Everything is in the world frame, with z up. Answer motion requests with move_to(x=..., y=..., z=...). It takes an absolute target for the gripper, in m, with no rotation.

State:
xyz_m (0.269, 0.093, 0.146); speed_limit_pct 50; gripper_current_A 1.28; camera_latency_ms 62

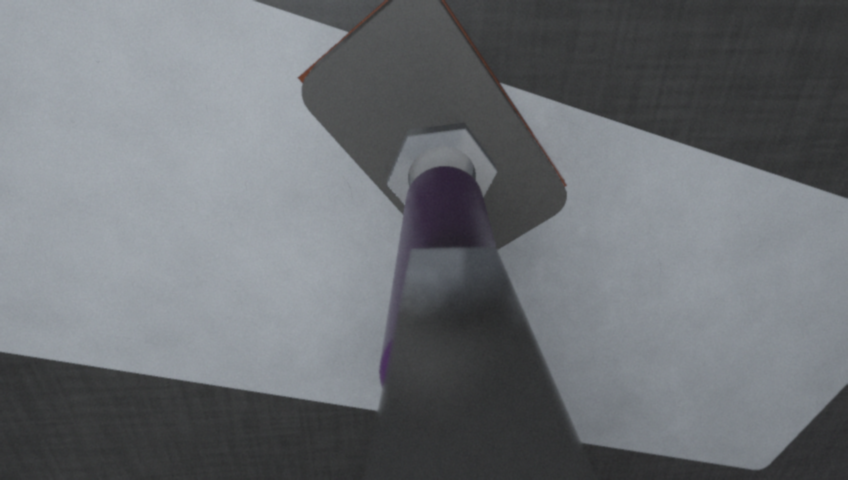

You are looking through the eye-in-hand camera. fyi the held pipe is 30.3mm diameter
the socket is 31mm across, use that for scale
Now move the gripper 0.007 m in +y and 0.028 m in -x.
move_to(x=0.241, y=0.100, z=0.146)

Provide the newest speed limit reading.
50%
